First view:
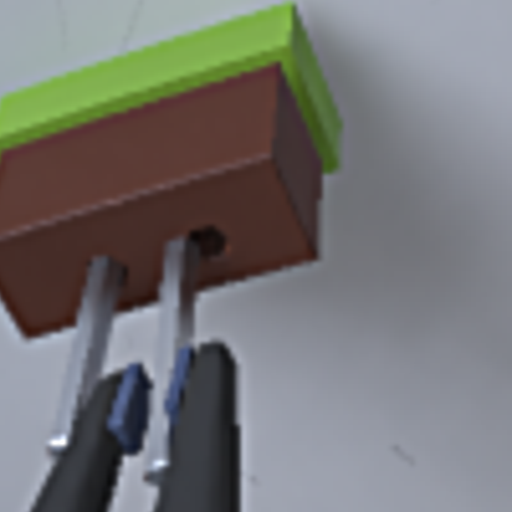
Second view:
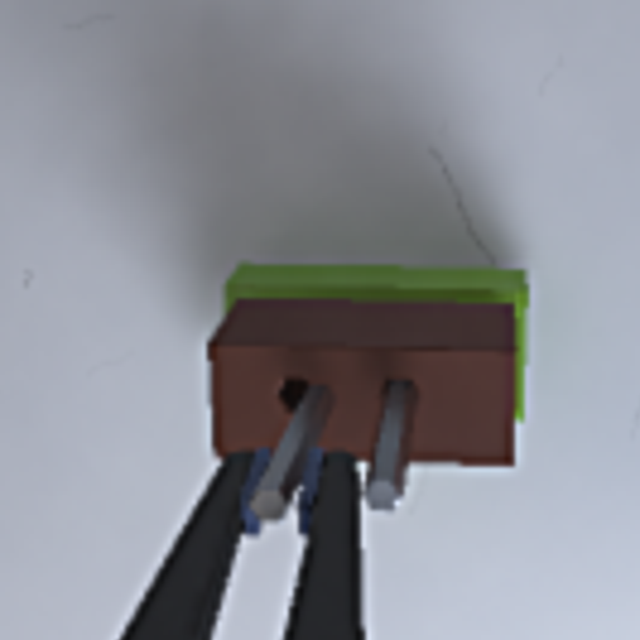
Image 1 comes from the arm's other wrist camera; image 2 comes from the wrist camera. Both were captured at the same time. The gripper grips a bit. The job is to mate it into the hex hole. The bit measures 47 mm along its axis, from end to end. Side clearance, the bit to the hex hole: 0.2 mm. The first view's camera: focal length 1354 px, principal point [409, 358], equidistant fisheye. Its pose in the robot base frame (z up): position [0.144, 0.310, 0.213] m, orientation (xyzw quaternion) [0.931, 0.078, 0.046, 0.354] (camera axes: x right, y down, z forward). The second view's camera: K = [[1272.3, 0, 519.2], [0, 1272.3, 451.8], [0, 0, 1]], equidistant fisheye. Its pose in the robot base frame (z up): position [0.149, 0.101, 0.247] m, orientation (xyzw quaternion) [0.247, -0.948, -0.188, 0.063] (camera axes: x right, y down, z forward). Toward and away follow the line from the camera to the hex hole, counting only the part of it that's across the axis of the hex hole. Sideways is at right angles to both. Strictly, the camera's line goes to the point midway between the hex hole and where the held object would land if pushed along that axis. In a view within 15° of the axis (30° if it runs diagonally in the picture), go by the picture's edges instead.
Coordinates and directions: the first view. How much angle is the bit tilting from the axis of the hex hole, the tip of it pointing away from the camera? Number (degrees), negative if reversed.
-1.3

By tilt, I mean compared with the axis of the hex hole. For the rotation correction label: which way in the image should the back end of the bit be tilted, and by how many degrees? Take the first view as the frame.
Left, 2.5°

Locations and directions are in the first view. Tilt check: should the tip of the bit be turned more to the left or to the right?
right

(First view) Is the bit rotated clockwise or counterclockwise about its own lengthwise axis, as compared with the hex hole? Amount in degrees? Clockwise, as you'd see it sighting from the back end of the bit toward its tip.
Can't tell exactly from this view: somewhere between 19.0 deg clockwise and 15.0 deg counterclockwise. I'd look again from closer, or from another side.
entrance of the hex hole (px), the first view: [208, 244]
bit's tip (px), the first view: [182, 250]
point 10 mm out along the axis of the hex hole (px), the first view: [203, 284]
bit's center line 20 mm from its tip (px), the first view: [175, 336]
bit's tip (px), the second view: [320, 398]
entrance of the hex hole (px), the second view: [296, 394]
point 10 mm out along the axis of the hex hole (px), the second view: [287, 415]
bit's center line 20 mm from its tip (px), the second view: [301, 438]
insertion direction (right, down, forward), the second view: [-0.03, -0.39, 0.92]
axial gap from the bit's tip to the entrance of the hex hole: 0.3 mm
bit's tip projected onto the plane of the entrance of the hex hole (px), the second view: [320, 397]
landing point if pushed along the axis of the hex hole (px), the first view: [182, 249]
